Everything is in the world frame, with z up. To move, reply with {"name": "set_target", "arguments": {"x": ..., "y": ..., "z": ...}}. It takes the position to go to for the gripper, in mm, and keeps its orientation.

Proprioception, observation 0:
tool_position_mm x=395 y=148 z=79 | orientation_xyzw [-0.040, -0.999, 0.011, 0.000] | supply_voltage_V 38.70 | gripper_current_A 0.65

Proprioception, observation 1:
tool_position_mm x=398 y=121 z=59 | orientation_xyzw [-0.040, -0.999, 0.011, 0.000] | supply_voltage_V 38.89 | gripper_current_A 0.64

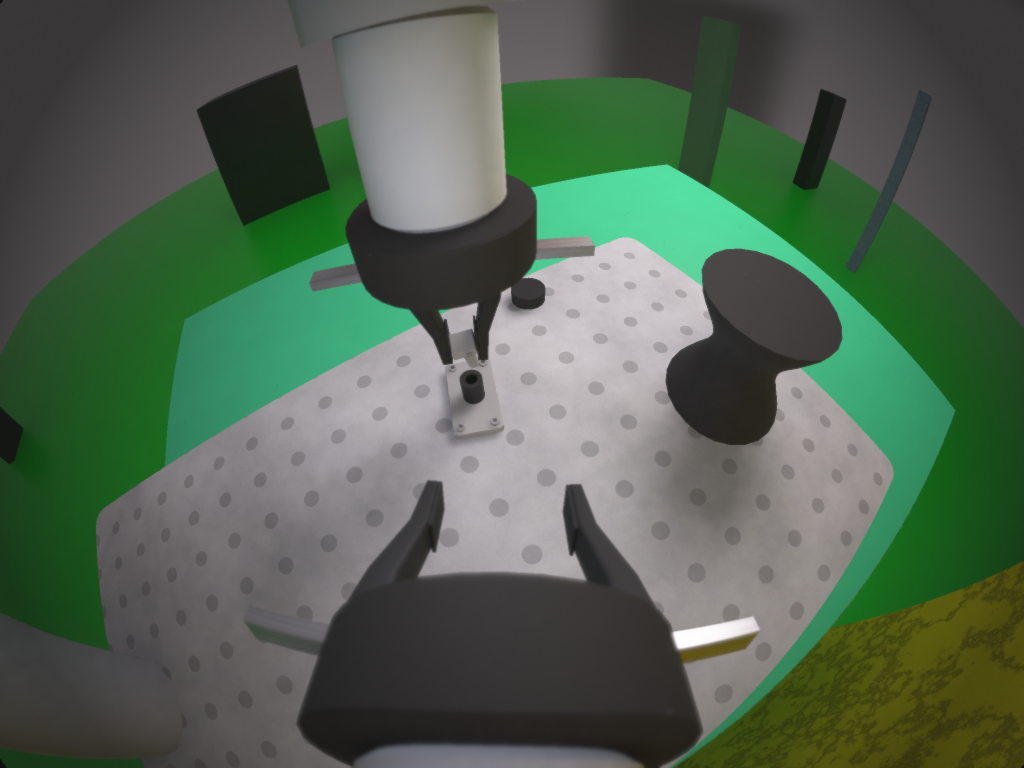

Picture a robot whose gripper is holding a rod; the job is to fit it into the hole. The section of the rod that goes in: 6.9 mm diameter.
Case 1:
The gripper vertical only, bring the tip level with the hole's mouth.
{"name": "set_target", "arguments": {"x": 398, "y": 121, "z": 42}}
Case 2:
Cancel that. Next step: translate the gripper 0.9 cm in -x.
{"name": "set_target", "arguments": {"x": 389, "y": 121, "z": 59}}
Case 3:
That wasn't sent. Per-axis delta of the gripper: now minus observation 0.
x=3 y=-27 z=-20
